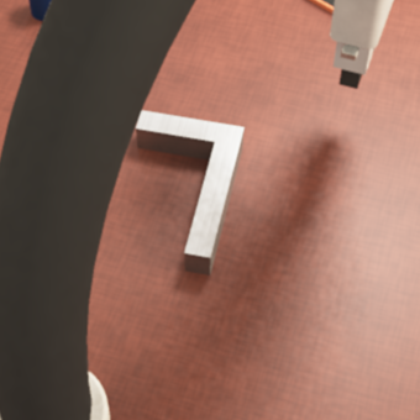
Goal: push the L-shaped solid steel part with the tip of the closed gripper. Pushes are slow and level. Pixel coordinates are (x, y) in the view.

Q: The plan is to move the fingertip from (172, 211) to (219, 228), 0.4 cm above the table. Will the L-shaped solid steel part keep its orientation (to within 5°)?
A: No.
